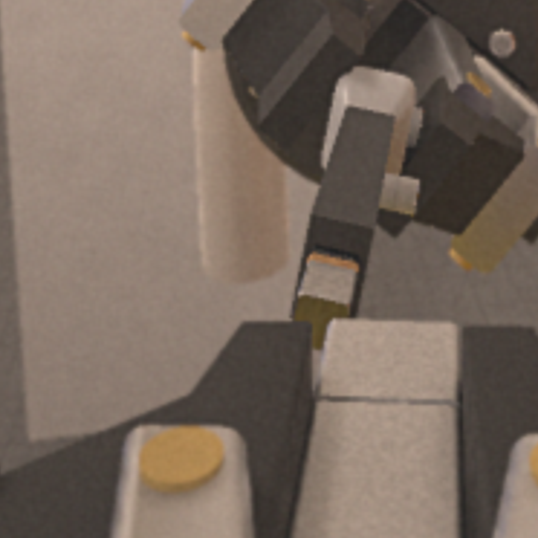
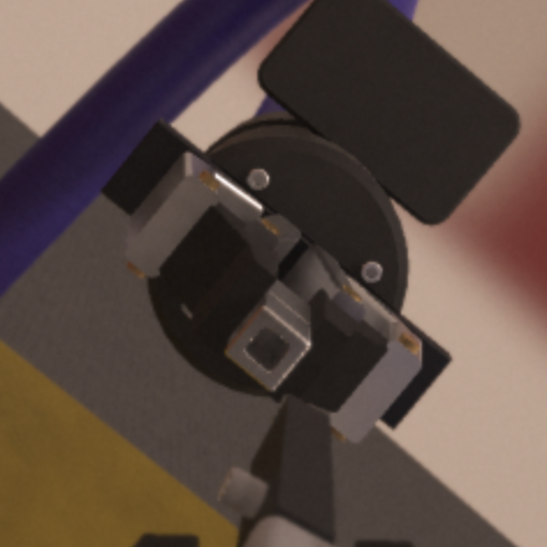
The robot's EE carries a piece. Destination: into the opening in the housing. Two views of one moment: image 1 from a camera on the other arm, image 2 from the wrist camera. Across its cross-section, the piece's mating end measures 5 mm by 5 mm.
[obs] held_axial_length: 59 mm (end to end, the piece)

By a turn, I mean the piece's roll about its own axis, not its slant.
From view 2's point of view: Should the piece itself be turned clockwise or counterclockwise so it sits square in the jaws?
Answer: counterclockwise

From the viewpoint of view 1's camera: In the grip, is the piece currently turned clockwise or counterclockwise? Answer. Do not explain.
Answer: counterclockwise

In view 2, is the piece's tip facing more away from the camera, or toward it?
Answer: away

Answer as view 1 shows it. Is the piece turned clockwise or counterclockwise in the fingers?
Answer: counterclockwise

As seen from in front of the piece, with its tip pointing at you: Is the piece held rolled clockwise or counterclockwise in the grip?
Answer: counterclockwise
